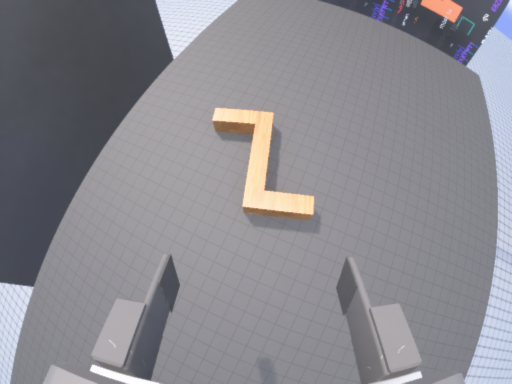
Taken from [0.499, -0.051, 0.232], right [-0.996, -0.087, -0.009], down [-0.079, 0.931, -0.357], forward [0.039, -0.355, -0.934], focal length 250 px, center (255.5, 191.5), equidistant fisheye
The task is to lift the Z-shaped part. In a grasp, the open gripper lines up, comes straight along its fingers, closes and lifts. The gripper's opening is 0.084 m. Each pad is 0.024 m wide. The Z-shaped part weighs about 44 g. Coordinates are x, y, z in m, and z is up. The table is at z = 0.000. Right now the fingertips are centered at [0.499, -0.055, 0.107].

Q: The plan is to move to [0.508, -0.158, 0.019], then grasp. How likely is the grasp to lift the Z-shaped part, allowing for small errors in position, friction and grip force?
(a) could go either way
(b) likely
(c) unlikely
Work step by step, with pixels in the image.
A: Open fingertips: [214, 165] and [301, 166]
Their height above the table: 0.019 m
Way in: clear.
The fingers overlap it by 0.018 m from their tips.
Width at the pads: 0.019 m
Once gripped, the pads press on it head-on.
Weight: about 44 g
Center of mass: [259, 159]
The pads can hold that.
Answer: b

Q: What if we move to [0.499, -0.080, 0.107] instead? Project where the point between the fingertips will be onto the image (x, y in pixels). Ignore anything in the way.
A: [262, 225]

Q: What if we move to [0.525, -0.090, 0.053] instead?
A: [227, 227]
